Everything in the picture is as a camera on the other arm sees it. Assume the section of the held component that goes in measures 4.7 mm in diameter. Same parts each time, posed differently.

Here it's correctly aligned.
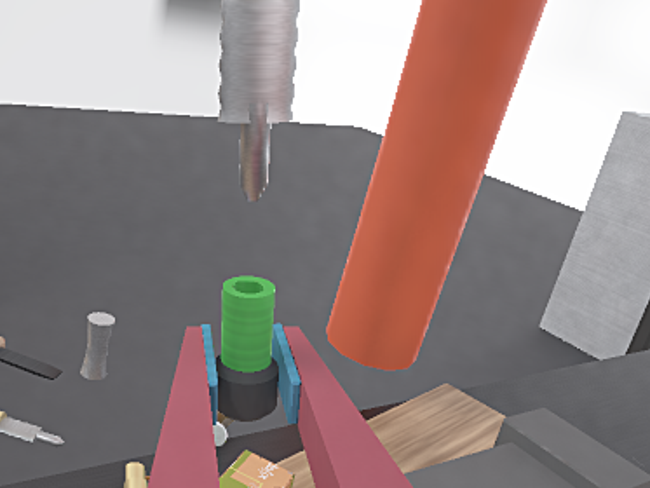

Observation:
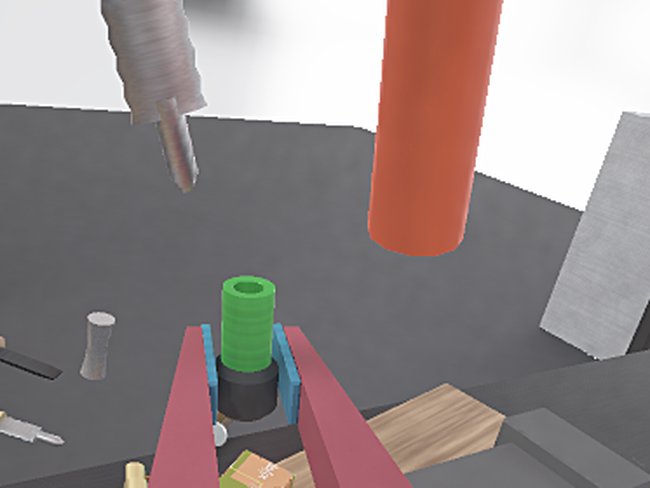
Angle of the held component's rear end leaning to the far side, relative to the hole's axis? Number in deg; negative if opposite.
-8
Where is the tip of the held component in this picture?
[187, 189]
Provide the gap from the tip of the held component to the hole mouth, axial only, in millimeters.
17.1 mm
